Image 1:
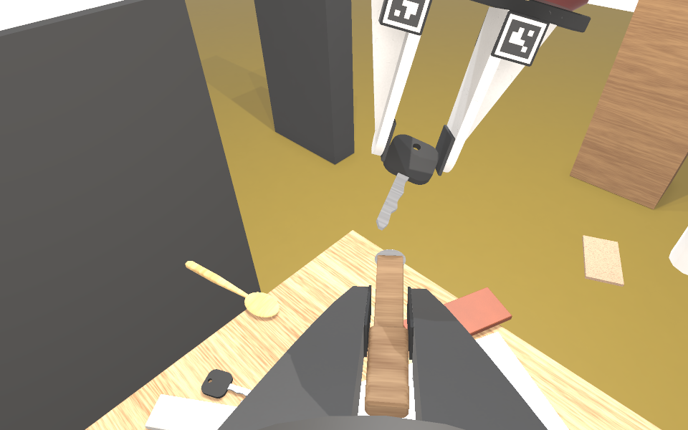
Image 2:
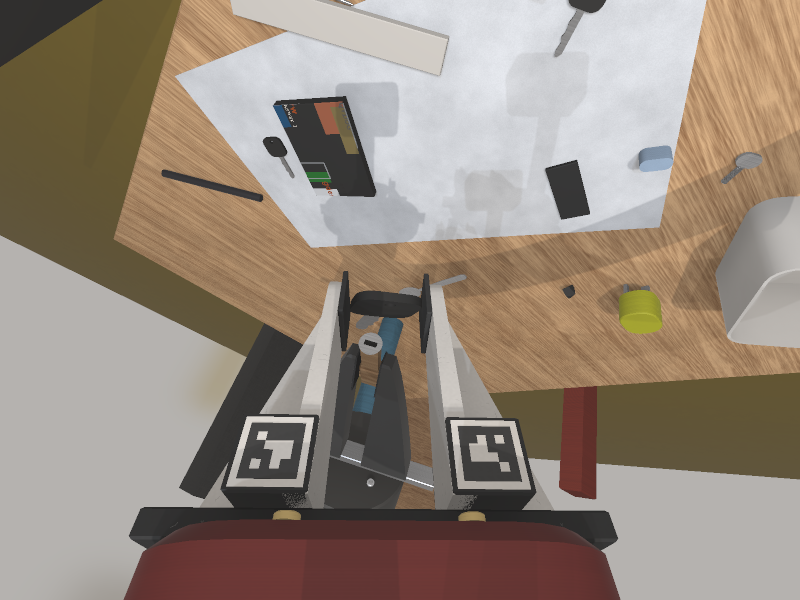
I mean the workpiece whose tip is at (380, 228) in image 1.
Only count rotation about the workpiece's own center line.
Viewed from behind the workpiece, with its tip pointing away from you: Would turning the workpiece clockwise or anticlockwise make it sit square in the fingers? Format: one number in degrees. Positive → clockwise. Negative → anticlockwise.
-1
